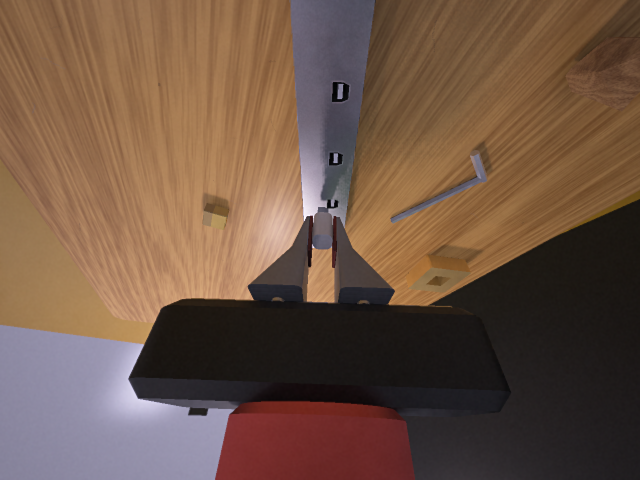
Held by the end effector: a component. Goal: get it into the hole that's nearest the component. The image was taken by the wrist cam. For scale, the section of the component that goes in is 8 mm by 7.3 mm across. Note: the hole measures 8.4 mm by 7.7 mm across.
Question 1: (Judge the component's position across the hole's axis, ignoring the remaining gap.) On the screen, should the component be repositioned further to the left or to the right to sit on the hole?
It should be repositioned further to the right.

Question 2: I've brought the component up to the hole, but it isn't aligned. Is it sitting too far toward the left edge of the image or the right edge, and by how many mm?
The left edge, 7 mm

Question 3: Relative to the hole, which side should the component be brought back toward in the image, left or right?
Right

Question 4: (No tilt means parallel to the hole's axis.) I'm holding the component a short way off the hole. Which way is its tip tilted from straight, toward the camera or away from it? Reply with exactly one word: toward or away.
away

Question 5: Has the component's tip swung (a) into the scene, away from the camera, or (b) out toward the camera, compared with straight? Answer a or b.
a

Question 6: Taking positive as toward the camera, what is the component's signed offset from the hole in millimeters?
-2 mm

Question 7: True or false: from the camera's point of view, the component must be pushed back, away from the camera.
False
